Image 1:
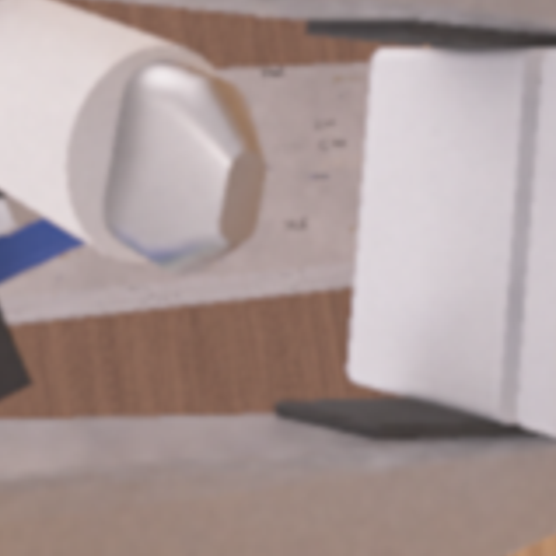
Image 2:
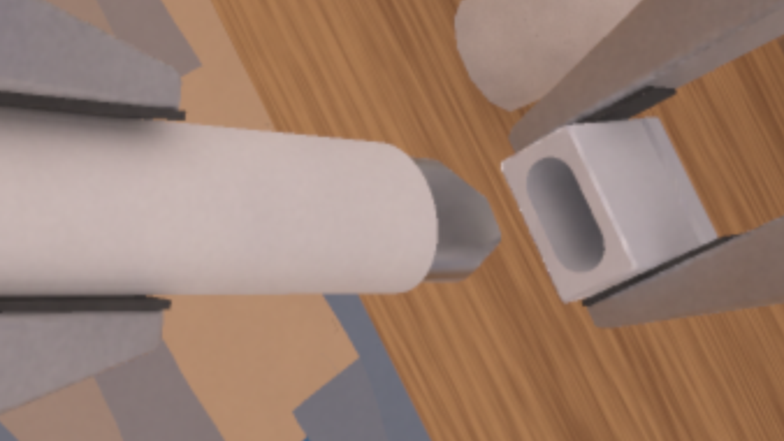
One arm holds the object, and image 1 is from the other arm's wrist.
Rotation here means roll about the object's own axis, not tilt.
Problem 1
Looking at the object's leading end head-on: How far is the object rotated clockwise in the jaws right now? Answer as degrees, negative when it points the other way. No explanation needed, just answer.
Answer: +31
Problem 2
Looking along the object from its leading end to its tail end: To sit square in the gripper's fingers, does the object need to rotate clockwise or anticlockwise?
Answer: Anticlockwise
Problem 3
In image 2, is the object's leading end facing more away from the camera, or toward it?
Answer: Away
